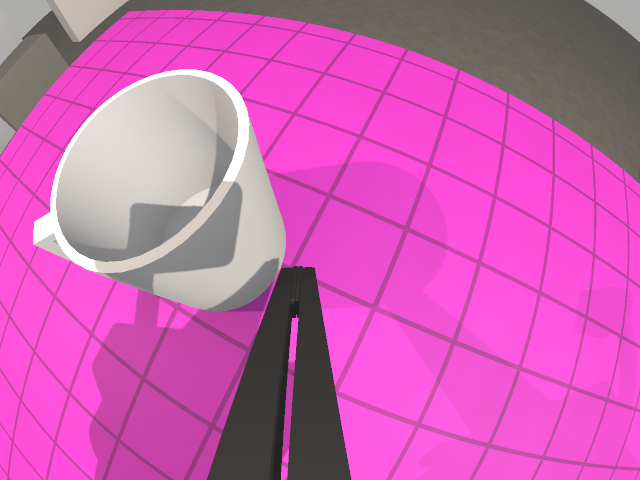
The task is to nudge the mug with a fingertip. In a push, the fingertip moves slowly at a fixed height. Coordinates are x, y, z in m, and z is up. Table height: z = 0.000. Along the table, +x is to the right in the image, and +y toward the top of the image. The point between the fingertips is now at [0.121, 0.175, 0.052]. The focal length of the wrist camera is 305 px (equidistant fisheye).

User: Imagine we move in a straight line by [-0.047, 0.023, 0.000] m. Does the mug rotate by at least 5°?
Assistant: No.
